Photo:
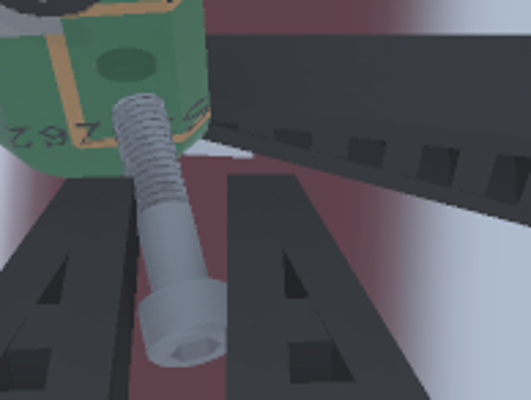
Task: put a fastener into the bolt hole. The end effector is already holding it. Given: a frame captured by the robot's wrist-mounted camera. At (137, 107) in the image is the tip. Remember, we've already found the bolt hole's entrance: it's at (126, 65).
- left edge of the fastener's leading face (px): (110, 112)
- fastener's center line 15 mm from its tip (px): (182, 294)
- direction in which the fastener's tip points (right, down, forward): [-0.26, -0.82, 0.51]
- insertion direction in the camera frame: [-0.09, -0.84, 0.53]
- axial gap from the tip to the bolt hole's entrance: 3.1 mm
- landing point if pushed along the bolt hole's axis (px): (136, 70)
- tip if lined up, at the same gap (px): (127, 101)
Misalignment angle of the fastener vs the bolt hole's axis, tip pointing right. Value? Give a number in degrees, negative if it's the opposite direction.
-10
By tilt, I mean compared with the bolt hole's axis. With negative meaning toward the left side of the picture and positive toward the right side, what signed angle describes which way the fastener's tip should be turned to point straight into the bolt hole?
+10°
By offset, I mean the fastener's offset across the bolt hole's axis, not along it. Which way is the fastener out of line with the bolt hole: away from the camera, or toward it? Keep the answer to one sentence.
It is out of line away from the camera.
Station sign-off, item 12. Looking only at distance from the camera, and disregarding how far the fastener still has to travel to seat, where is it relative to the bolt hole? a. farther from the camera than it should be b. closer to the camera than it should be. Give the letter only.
a
